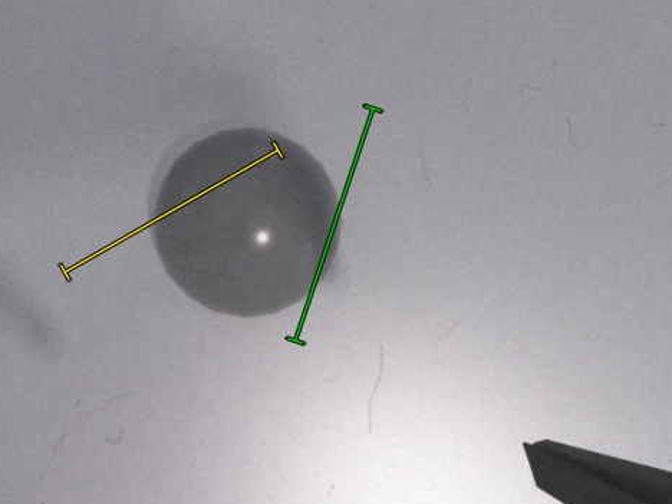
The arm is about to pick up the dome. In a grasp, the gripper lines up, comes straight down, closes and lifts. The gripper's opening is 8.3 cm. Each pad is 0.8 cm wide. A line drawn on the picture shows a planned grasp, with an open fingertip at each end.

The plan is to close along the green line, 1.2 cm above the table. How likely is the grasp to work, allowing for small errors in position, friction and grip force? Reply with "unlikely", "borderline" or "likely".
unlikely
